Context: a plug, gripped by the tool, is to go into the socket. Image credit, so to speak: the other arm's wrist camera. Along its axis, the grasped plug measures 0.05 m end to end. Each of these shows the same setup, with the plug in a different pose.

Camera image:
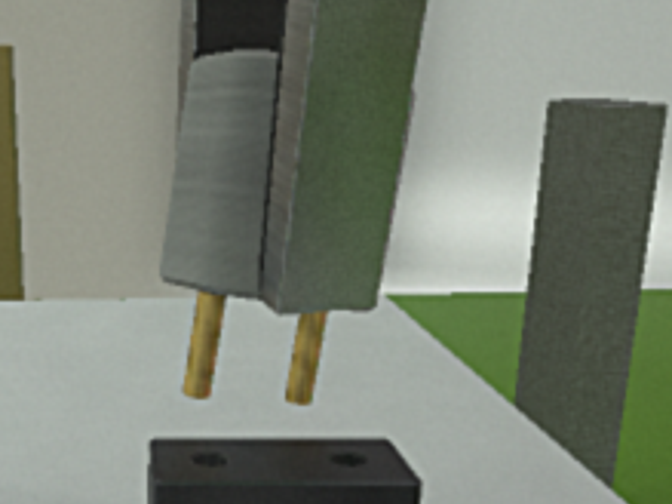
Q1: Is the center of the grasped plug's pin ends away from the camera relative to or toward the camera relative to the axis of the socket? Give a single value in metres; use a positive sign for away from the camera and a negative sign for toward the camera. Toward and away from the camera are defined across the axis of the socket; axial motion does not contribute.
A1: 0.0176
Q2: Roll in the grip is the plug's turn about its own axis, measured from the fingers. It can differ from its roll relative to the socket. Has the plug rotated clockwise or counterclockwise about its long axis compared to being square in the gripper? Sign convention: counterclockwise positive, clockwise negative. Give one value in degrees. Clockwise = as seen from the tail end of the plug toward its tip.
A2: 8
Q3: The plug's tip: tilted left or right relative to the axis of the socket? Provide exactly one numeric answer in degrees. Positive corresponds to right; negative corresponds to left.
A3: -7
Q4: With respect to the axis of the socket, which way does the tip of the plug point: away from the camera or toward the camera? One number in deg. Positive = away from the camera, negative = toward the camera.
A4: -10
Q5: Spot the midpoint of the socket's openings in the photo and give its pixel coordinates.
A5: (278, 458)

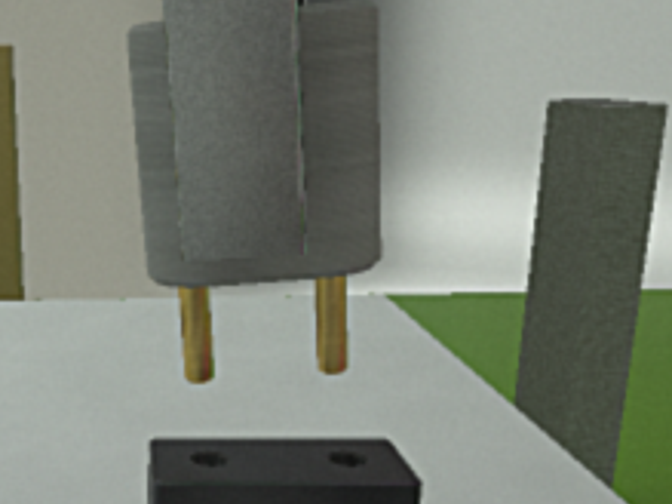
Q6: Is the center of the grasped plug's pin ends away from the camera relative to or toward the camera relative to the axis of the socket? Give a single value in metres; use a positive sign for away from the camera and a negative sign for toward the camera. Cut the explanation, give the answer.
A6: 0.0088
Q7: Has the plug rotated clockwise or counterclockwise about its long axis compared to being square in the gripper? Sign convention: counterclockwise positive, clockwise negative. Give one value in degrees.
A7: 9
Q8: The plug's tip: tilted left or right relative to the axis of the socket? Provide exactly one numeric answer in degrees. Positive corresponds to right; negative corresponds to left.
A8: 6
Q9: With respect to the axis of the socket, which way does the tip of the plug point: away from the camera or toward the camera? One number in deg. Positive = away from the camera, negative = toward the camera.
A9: 1
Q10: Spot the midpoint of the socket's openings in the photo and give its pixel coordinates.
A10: (278, 458)

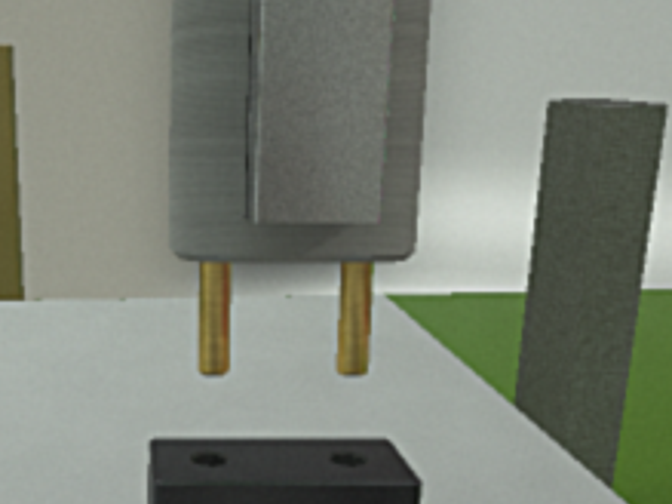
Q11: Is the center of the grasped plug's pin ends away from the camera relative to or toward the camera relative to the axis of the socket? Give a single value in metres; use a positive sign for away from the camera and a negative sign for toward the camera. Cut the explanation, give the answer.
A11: 0.0025
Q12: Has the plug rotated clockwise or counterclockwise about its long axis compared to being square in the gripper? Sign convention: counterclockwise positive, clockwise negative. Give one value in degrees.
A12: -2
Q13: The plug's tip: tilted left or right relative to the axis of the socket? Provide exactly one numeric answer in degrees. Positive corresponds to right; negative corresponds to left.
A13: 1
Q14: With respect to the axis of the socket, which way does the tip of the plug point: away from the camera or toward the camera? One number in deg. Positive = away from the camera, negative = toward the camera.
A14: -5
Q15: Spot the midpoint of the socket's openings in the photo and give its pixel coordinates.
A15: (278, 458)

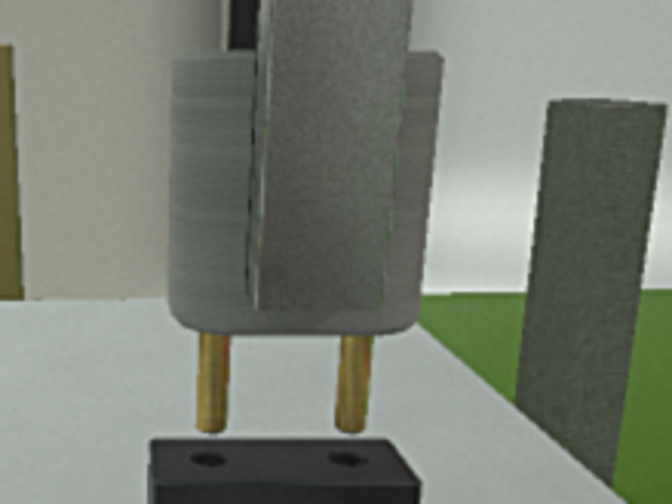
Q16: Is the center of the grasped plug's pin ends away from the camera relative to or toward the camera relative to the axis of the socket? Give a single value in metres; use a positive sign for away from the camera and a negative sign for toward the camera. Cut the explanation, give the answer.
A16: 0.0000
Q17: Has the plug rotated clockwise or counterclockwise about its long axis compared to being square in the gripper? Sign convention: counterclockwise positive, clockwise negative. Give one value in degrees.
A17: 0
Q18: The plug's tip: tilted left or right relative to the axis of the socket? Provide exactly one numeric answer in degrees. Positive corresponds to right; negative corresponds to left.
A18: 0
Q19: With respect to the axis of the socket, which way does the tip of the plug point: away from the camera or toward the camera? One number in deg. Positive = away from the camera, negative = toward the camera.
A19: 0
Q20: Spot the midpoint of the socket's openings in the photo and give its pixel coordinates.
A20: (278, 458)

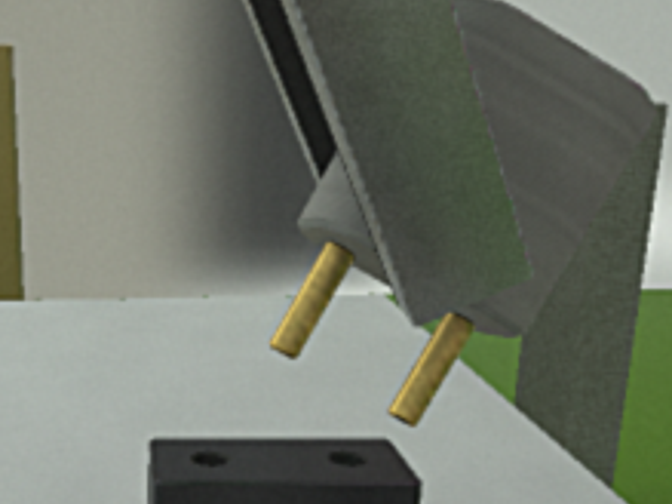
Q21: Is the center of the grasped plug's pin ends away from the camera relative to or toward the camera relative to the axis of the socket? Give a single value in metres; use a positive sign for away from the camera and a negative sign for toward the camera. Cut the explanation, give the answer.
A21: 0.0020
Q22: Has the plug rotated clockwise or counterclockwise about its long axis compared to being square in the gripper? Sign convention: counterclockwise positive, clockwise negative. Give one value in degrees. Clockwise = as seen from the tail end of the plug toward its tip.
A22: -10
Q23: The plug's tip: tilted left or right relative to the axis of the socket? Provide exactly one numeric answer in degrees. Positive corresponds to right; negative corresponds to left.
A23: -26
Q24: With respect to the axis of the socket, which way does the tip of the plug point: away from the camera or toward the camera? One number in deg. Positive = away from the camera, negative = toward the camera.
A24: -18
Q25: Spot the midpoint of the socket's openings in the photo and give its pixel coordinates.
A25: (278, 458)

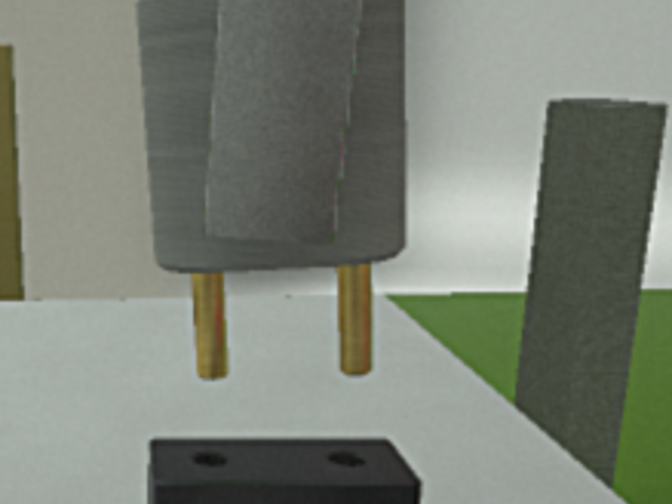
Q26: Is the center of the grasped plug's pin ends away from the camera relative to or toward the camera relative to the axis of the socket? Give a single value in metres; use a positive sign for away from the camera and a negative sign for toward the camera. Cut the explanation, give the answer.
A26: -0.0001
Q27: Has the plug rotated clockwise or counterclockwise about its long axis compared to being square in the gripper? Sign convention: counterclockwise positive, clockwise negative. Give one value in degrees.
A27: 0
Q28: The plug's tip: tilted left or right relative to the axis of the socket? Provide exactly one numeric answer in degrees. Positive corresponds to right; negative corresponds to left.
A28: 5
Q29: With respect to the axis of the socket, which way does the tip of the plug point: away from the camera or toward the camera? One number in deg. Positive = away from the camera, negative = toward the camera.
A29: -1
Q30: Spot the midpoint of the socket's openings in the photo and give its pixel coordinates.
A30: (278, 458)

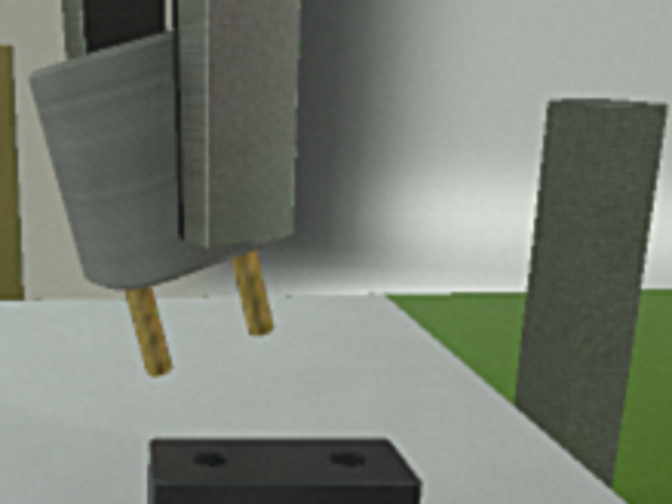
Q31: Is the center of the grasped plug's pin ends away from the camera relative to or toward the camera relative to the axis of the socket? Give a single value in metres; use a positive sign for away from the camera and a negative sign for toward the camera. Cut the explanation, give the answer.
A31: 0.0250
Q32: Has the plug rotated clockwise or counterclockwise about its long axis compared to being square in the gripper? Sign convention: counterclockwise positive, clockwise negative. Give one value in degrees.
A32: -4
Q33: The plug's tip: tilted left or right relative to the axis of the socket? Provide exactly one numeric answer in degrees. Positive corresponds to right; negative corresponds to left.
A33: 15
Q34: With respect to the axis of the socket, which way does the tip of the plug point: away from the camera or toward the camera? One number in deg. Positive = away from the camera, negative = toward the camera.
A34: 3
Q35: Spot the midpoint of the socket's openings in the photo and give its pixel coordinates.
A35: (278, 458)

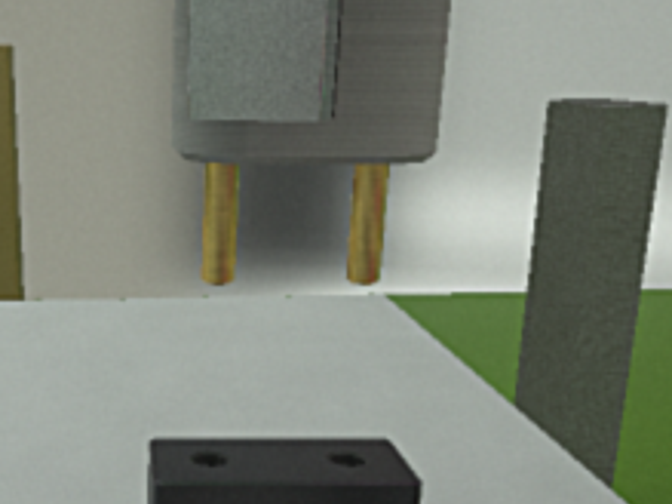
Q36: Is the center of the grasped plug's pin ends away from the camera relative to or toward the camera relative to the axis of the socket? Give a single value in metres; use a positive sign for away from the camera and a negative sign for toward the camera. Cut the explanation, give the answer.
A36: 0.0001
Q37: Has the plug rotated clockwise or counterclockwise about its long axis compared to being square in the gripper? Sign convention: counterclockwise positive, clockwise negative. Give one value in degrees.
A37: 23
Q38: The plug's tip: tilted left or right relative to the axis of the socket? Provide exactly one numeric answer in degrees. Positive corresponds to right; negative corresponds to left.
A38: 0
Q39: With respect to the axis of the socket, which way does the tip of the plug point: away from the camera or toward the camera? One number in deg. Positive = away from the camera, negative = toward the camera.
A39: 0
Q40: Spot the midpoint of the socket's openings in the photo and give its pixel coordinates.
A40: (278, 458)
